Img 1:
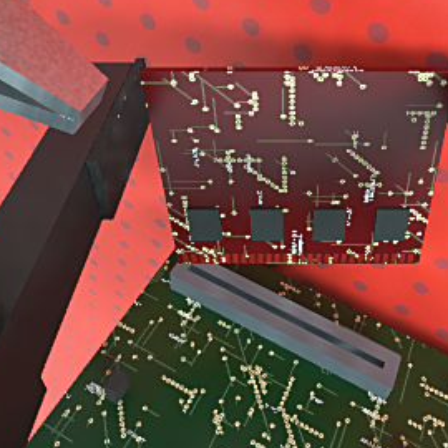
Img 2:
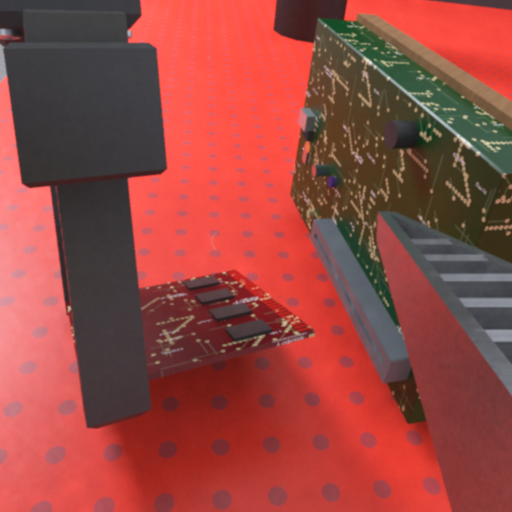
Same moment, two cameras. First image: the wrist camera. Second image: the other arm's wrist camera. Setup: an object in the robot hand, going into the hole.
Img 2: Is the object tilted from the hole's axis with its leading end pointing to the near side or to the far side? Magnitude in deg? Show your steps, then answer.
If it were straight, the object would be seen about 75° from end-on
It's seen about 69° from end-on
Its back end leans 75 - 69 = 6° to the near side, so its leading end points to the far side
So: 6° to the far side
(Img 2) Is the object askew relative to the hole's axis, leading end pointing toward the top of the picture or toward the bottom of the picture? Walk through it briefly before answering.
Leading end at [269, 297]
50 mm back along its center line: [96, 335]
If it were straight, that would be at [95, 314]
The difference has a component of 21.6 px toward the bottom of the picture
At about 3.8 px/mm, that's 21.6 / 3.8 = 5.7 mm
Its back end leans asin(5.7 / 50) = 7° that way, so its leading end points toward the top of the picture
So: up
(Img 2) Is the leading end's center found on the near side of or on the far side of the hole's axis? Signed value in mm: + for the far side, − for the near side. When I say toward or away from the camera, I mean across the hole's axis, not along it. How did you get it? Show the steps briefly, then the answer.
Img 2: leading end at [269, 297], hole at [343, 289]
Img 1: leading end at [298, 261], hole at [281, 313]
Let g be the gap along the axis, d the offset away from img 2's camera, and s the offset downward in img 2
s ≈ 0.3 mm
In img 2 it looks 22.6 mm out along the axis: 0.92 g + 0.38 d = 22.6
In img 1 it looks 1.0 mm across the axis (right is positive): 0.85 d - 0.53 s = 1.0
Solving: g = 24.0 mm, d = 1.4 mm
So: 1.4
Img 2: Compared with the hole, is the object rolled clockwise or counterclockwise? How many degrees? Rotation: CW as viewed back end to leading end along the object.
23° counterclockwise
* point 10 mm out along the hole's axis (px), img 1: [286, 294]
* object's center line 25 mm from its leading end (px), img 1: [298, 188]
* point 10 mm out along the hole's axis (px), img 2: [313, 292]
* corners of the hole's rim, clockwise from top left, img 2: [315, 233], [381, 358], [380, 363], [314, 237]
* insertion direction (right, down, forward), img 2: [0.95, -0.03, 0.30]
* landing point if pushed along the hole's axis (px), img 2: [342, 290]
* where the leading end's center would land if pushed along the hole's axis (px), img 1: [286, 311]
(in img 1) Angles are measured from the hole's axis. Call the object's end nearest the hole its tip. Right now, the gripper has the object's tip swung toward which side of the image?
Right
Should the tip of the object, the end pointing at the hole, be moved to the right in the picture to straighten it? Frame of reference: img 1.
No
